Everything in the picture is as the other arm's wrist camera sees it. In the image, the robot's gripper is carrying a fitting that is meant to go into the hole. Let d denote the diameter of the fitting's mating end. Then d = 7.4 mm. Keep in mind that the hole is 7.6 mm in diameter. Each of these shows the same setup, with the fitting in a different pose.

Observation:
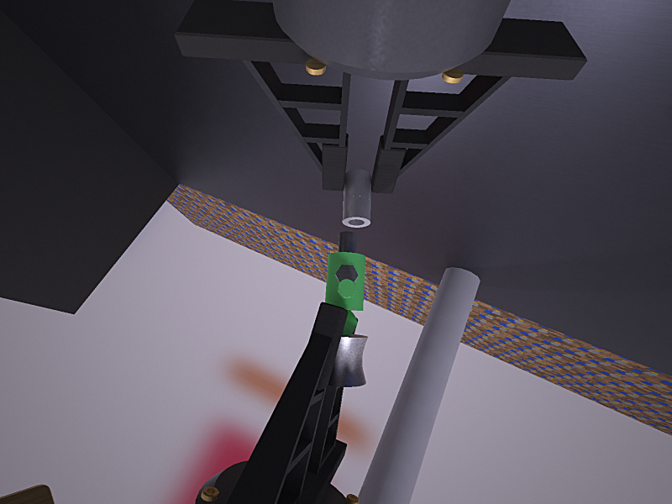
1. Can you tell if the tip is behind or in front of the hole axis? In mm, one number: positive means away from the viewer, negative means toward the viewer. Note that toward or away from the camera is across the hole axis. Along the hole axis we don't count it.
-12.3
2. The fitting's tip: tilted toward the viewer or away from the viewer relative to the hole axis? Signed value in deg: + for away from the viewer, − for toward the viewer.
-3.9
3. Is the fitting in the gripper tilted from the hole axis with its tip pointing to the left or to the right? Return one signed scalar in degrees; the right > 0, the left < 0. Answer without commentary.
1.2

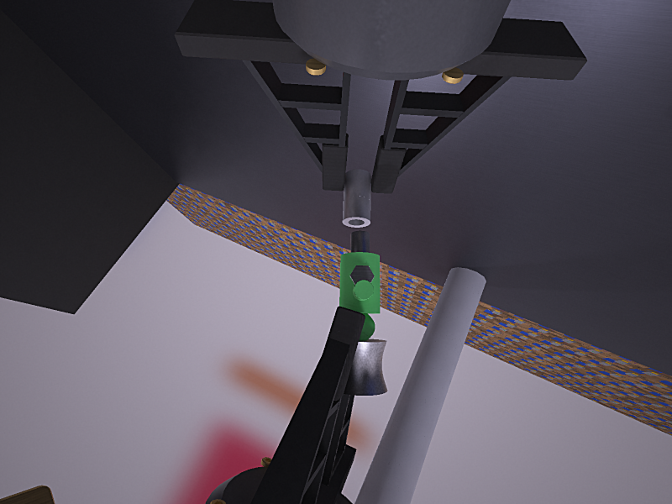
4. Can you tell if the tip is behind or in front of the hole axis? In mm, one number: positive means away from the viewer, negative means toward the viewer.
-17.1
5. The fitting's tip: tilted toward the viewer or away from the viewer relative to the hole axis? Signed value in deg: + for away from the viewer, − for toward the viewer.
-2.6
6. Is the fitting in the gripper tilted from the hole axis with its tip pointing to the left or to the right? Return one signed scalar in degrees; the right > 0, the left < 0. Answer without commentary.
-0.9

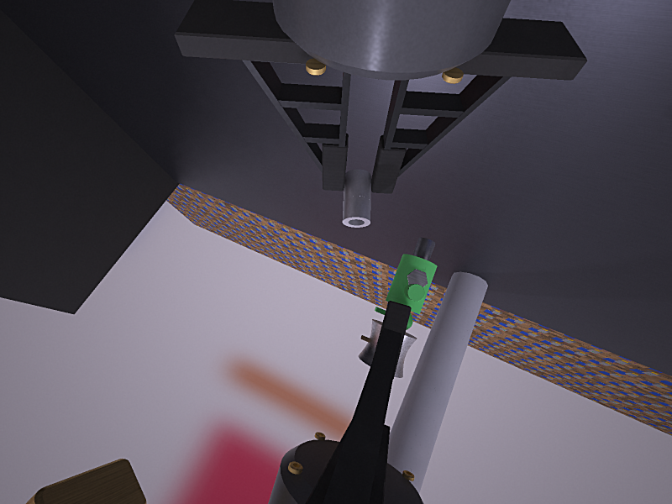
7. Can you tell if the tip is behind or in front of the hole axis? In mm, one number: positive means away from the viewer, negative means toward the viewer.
0.0
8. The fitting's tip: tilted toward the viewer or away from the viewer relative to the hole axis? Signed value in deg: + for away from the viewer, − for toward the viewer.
-6.6
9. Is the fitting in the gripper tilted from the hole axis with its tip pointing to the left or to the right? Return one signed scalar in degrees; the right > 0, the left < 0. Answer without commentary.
20.7

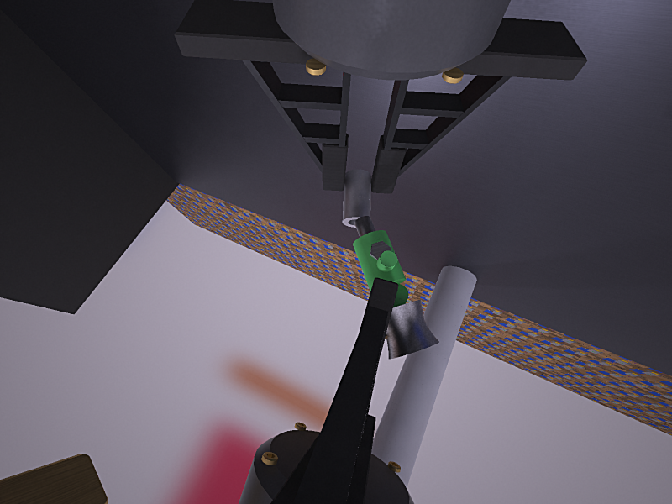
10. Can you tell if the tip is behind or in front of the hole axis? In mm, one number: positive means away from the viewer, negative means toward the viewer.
-7.3
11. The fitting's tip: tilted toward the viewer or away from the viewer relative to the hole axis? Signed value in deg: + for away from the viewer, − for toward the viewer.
2.2
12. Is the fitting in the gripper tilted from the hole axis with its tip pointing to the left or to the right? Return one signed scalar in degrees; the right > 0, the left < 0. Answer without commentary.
-21.0

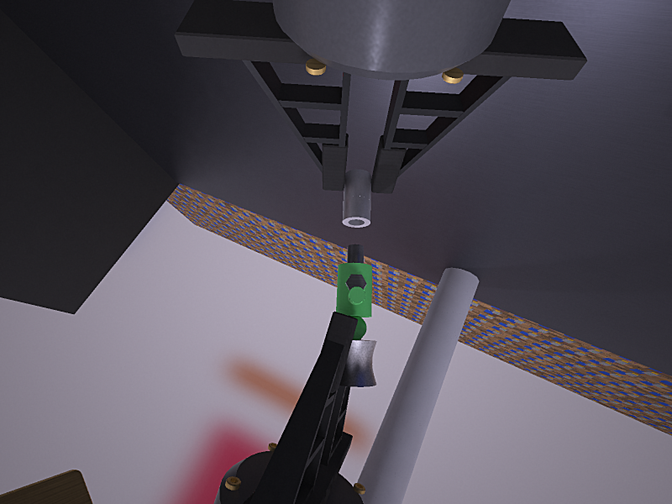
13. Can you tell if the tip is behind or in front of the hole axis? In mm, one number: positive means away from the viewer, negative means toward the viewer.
0.0
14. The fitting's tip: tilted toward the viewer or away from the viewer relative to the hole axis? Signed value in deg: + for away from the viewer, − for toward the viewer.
0.0
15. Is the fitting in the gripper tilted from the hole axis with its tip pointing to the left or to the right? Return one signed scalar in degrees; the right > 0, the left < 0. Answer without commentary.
0.0

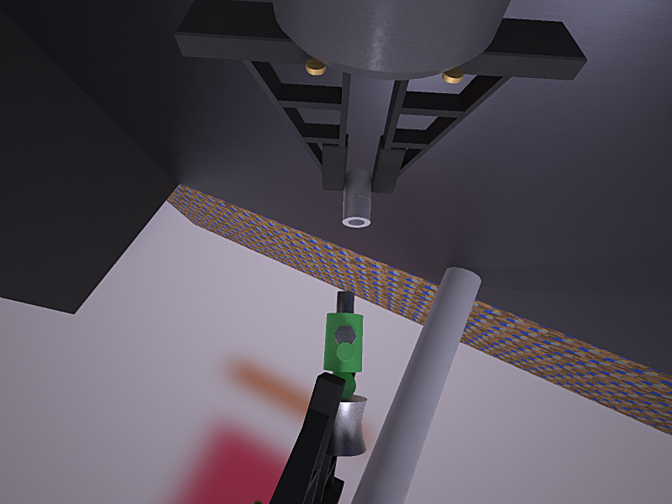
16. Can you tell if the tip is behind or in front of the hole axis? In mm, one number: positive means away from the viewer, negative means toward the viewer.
-2.3
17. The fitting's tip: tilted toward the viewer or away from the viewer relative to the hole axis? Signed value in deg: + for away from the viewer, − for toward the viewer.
2.1
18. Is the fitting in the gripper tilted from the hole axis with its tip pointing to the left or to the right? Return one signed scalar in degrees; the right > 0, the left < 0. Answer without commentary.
0.3

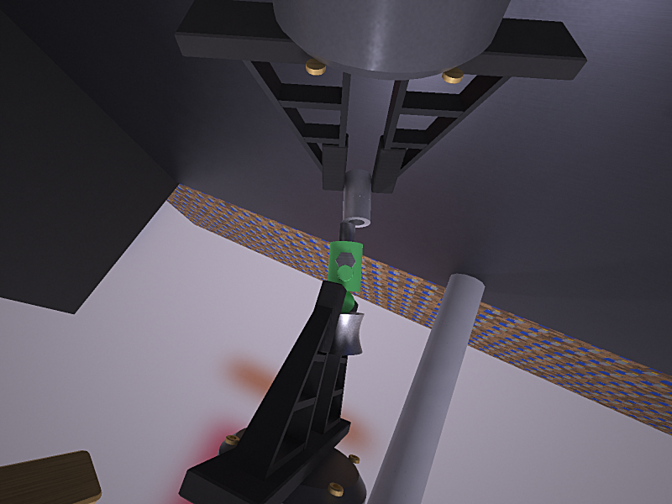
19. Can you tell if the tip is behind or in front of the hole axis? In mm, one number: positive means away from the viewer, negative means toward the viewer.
0.7
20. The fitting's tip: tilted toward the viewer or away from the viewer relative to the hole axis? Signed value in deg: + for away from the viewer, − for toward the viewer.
-8.0
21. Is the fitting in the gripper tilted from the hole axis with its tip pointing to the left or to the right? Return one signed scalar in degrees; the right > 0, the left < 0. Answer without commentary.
1.4

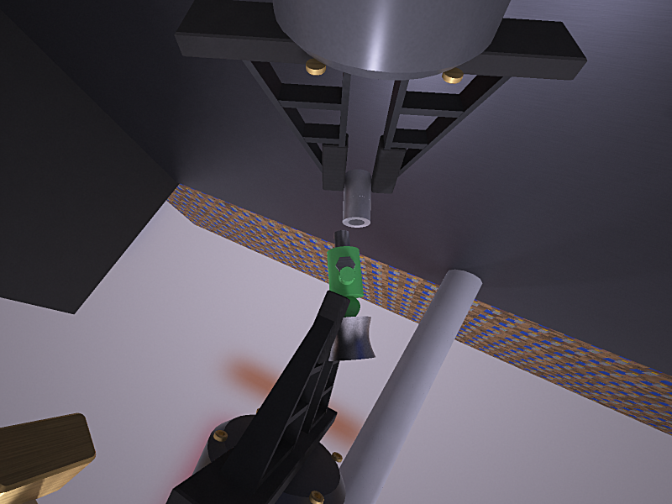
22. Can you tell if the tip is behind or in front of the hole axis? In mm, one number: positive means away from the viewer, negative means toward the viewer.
5.4
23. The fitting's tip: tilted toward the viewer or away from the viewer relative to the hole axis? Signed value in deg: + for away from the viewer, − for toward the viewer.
1.9
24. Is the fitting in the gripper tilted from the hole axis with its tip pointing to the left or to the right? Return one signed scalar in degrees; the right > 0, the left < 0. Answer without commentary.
-6.9
